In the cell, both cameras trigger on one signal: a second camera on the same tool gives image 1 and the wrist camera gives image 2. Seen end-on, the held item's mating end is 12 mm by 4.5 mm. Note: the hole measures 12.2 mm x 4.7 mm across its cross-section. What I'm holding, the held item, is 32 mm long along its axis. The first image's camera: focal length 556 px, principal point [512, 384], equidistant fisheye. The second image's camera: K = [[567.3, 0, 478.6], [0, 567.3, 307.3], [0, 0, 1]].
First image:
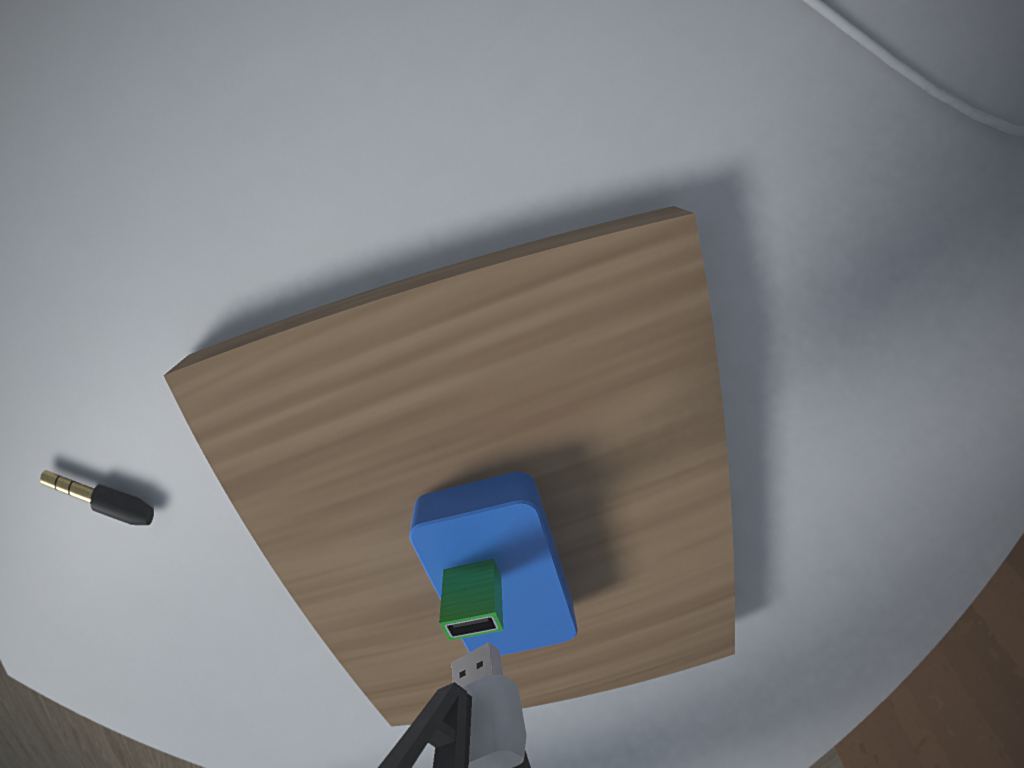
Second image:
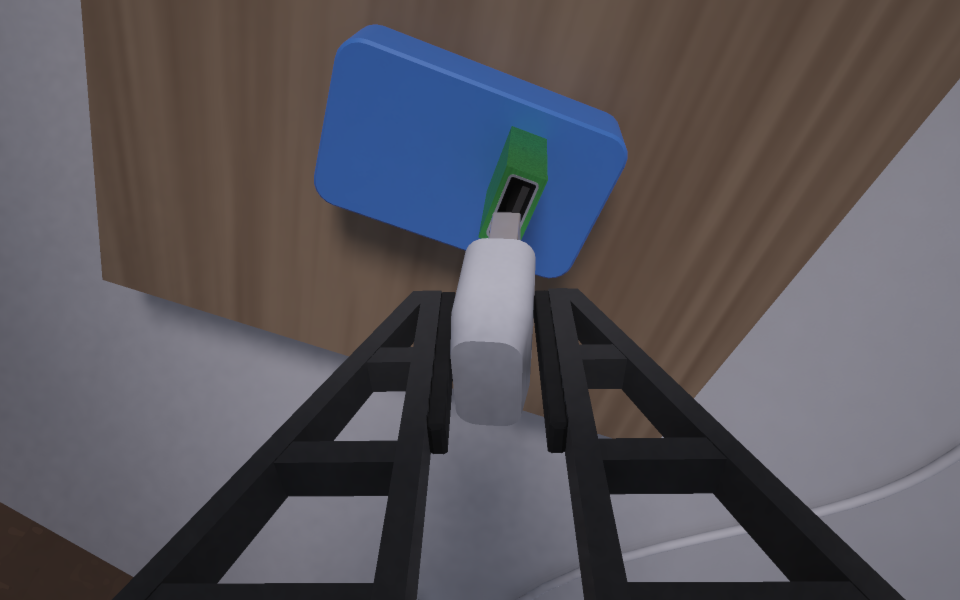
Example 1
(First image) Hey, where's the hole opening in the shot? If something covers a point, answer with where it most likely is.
[471, 627]

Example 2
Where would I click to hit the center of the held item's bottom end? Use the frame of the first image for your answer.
[475, 655]

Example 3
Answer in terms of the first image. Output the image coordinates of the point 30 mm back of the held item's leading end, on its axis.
[486, 758]

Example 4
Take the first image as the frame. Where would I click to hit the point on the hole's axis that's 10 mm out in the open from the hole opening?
[471, 656]

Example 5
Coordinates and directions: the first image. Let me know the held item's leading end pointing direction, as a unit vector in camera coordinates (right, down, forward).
[-0.12, -0.38, 0.92]

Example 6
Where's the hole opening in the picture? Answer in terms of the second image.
[511, 210]

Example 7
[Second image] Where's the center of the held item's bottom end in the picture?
[506, 242]

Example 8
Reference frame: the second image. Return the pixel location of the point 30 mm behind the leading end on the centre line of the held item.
[489, 374]

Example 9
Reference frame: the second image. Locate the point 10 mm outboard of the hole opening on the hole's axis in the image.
[509, 237]

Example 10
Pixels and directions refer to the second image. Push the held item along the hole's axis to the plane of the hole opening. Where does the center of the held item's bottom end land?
[509, 215]

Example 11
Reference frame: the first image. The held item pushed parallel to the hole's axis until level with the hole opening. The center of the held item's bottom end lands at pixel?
[475, 626]

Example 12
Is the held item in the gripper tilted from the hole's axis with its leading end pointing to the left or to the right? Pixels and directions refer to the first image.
left

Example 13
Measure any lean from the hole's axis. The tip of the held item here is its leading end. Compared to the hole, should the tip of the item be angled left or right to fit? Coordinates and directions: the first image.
Right.

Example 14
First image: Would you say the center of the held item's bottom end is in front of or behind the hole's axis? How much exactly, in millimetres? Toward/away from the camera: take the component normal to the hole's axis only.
in front, 0.4 mm

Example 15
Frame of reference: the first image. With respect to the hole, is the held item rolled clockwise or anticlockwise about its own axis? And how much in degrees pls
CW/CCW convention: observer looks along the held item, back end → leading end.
anticlockwise, 21°

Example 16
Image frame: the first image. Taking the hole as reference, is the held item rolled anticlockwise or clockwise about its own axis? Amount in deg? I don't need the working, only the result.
anticlockwise, 21°

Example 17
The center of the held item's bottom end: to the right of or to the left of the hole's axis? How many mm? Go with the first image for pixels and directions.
right, 1.0 mm

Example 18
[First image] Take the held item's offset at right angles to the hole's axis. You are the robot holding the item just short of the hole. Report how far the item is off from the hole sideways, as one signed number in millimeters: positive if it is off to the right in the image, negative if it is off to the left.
+1.0 mm

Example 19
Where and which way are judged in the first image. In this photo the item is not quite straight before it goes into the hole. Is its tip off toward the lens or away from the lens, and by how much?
Away from the lens, 2°

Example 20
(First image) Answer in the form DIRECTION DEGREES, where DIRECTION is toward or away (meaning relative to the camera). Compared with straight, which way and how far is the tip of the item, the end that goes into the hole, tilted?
away 2
